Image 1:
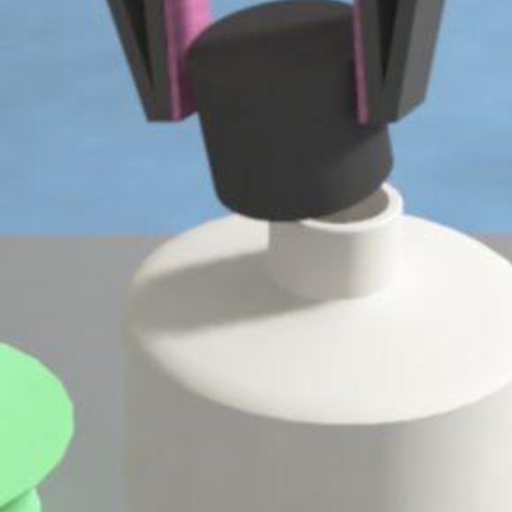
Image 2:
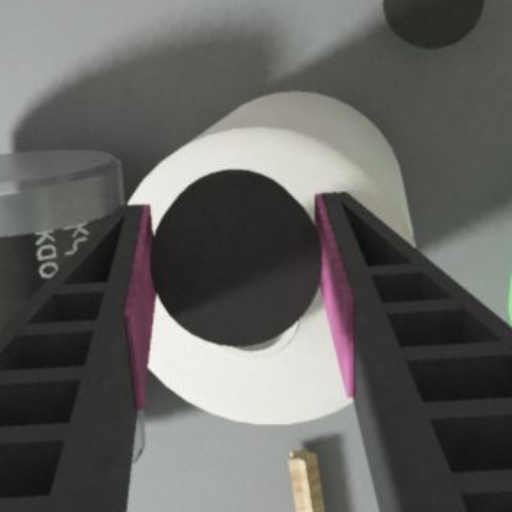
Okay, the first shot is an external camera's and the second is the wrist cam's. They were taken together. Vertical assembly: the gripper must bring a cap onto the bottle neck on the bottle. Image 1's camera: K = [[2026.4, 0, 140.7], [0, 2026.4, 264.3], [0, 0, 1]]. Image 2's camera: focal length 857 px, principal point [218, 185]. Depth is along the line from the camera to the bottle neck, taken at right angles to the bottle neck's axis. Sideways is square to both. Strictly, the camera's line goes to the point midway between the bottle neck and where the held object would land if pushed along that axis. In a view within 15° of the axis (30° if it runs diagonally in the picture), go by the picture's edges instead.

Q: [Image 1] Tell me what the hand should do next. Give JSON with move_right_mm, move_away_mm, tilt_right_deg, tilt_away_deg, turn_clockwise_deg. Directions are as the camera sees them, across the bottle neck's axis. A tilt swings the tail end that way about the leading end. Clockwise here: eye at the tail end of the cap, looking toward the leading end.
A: {"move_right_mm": 4.9, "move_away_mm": 16.3, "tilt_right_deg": 11, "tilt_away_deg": 4, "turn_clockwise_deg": 0}
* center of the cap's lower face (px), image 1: [303, 173]
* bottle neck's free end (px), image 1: [335, 198]
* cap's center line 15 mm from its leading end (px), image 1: [286, 84]
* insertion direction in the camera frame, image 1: [0.00, 0.87, 0.49]
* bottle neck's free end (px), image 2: [248, 310]
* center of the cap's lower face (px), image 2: [234, 242]
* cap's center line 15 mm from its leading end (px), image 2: [235, 254]
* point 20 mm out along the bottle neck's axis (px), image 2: [233, 349]
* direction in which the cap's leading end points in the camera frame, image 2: [0.01, -0.06, 1.00]
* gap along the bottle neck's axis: 12.4 mm
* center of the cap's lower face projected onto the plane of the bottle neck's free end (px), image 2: [244, 226]
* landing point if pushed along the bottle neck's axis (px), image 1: [300, 247]
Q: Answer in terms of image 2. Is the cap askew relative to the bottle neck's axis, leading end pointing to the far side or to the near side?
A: far side
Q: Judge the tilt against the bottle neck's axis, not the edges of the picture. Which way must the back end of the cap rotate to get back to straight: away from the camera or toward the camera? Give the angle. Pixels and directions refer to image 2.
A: Away from the camera, 11°
